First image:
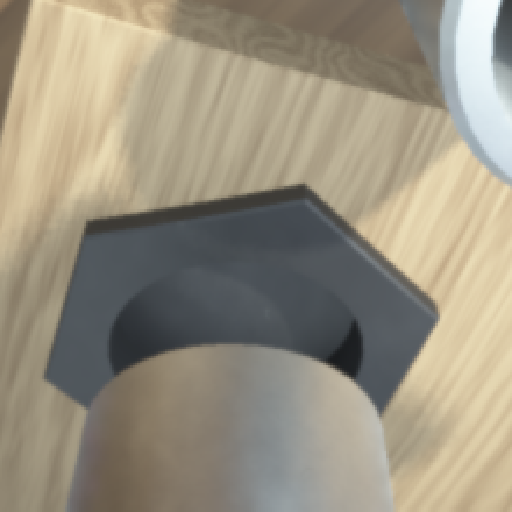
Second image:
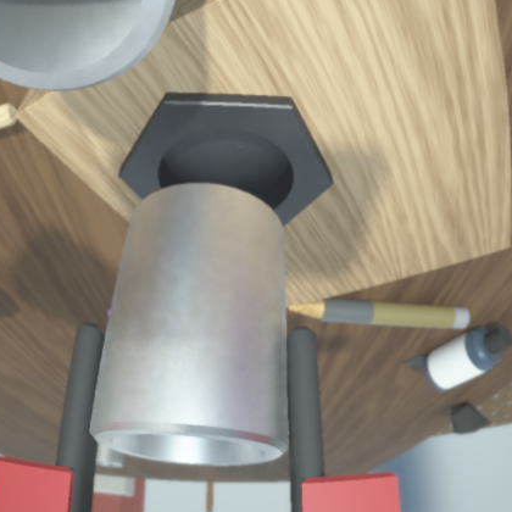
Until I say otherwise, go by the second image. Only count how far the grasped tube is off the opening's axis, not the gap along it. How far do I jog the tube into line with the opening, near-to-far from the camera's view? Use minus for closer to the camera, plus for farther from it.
+3.2 mm

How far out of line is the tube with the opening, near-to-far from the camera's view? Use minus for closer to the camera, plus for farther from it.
-3.2 mm

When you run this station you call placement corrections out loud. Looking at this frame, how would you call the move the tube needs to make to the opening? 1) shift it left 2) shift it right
2

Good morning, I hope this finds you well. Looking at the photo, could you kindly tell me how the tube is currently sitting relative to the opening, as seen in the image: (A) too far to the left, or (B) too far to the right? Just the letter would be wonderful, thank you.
A

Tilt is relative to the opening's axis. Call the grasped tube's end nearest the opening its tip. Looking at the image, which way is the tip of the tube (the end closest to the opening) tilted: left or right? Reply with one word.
right

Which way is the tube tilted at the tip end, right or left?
Right

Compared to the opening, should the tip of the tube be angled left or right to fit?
Left.
